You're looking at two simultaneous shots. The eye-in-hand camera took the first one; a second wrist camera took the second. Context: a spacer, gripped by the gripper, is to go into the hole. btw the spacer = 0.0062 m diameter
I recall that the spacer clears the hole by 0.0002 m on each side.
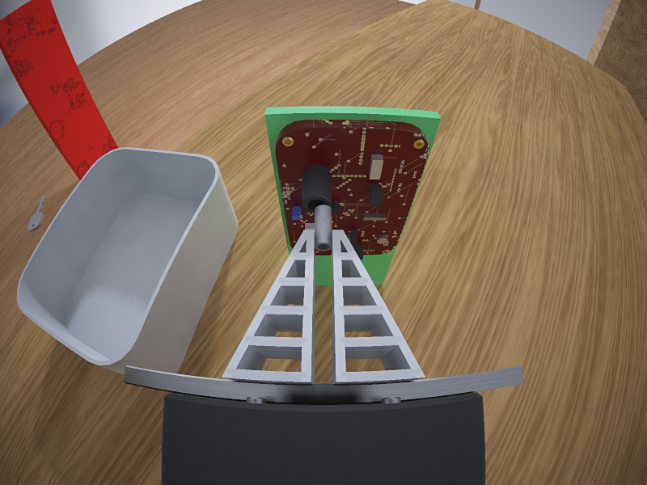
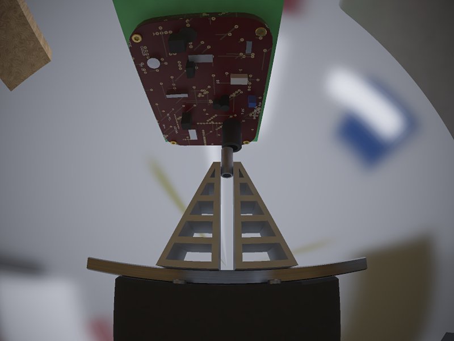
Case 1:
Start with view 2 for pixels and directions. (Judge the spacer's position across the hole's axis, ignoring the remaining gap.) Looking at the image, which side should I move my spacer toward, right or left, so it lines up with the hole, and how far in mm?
Right, 2.4 mm
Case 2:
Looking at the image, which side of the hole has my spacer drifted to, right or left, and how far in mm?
Left, 2.4 mm
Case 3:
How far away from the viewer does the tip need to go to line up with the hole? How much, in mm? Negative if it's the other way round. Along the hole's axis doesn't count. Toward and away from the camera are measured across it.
0.7
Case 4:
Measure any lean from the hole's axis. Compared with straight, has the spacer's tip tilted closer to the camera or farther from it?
Farther from the camera.
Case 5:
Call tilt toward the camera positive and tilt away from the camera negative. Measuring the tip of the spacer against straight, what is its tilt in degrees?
-4°
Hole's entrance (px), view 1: x=316, y=205
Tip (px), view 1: x=323, y=209
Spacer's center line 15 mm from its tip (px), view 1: x=323, y=246
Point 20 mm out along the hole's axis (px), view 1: x=315, y=252
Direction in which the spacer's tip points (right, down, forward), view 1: [-0.01, -0.88, 0.47]
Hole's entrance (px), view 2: x=231, y=148
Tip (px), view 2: x=227, y=150
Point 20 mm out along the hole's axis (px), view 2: x=232, y=182
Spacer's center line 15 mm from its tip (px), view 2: x=226, y=175
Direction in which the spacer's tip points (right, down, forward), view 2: [0.01, -0.87, 0.49]
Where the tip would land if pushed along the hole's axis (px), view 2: x=227, y=147
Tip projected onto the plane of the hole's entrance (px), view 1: x=323, y=206
